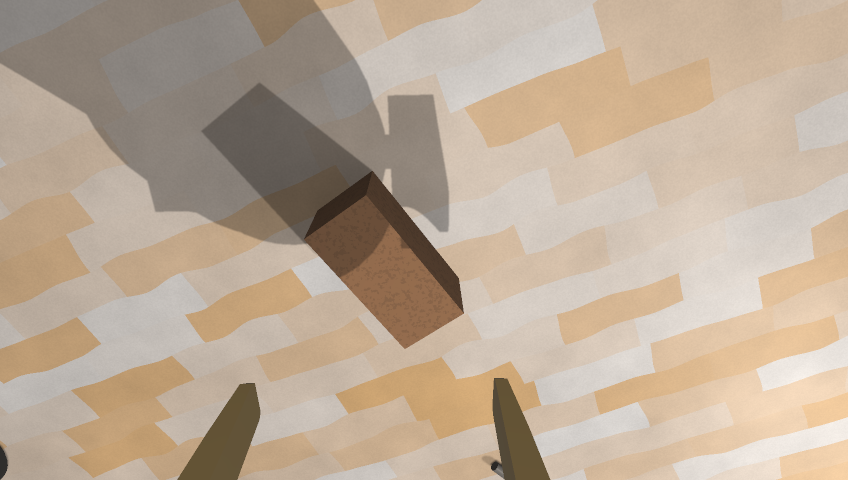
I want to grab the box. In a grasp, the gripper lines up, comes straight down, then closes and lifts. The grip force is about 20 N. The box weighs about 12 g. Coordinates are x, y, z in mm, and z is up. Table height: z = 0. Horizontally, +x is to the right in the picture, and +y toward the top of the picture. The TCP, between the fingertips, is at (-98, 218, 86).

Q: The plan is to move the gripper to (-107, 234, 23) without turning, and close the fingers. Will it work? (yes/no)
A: yes

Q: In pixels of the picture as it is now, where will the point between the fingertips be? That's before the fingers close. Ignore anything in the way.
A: (363, 244)

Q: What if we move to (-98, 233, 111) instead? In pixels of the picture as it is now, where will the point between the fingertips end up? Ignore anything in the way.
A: (363, 426)

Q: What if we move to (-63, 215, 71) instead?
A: (496, 370)

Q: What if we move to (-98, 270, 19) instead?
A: (383, 143)

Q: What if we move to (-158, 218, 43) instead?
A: (211, 309)

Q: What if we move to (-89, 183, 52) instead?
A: (411, 405)

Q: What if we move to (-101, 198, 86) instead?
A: (369, 450)

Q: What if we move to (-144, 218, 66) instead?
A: (229, 351)
